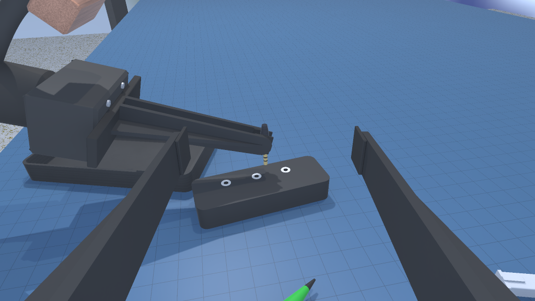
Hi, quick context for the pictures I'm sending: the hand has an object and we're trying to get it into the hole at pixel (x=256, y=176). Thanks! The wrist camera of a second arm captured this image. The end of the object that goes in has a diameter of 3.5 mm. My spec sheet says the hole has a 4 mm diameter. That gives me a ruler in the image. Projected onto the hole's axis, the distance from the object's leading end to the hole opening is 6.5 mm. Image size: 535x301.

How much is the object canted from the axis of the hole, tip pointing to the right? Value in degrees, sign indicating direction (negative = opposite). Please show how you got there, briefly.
Tip at (265, 164)
30 mm back along its center line: (264, 134)
If it were straight, that would be at (264, 134)
The difference has a component of 0.0 px to the right
At about 1.2 px/mm, that's 0.0 / 1.2 = 0.0 mm
Its upper end leans asin(0.0 / 30) = 0° that way
Answer: 0
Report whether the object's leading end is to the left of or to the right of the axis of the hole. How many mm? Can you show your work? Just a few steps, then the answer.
Tip at (265, 164), hole at (256, 176)
Gap along the axis ≈ 6.5 mm
Pushed straight in, it lands at (265, 170)
Its miss has a component of 9.4 px to the right
Scale that way ≈ 1.13 px/mm
Offset = 9.4 / 1.13 = 8.3 mm
Answer: right, 8.3 mm
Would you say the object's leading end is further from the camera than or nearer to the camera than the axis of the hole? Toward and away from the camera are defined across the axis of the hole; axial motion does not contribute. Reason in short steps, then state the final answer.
Tip at (265, 164), hole at (256, 176)
Gap along the axis ≈ 6.5 mm
Pushed straight in, it lands at (265, 170)
Its miss has a component of 5.4 px further from the camera
Scale that way ≈ 0.67 px/mm
Offset = 5.4 / 0.67 = 8.1 mm
Answer: further
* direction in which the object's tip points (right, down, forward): [0.02, 0.84, 0.54]
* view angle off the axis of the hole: 53°
